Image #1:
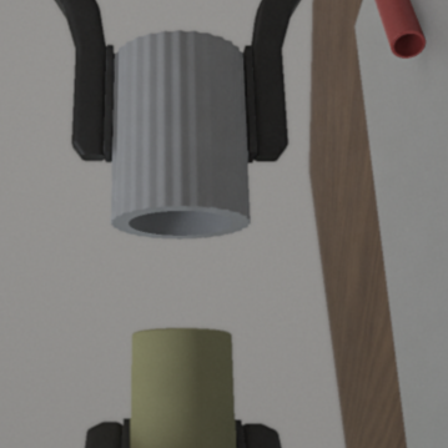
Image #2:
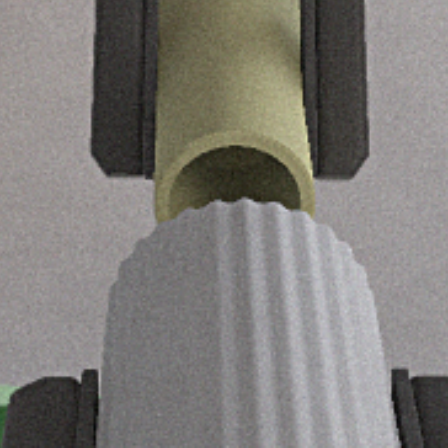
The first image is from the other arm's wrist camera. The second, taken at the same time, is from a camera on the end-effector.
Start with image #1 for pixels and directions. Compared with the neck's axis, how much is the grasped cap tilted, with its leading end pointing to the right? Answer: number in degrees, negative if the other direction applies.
0
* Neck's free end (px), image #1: [181, 333]
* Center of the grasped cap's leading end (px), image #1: [180, 223]
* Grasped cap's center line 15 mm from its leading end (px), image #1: [179, 129]
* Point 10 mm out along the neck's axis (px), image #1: [181, 262]
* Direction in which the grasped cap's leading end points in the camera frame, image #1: [0.00, 0.92, -0.40]
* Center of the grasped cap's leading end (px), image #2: [240, 317]
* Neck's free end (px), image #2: [234, 205]
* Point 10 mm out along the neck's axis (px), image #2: [238, 274]
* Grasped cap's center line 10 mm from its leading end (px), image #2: [244, 405]
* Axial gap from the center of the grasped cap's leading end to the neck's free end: 15.6 mm
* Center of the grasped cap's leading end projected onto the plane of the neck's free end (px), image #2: [234, 205]
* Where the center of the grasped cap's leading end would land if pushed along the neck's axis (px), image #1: [181, 333]
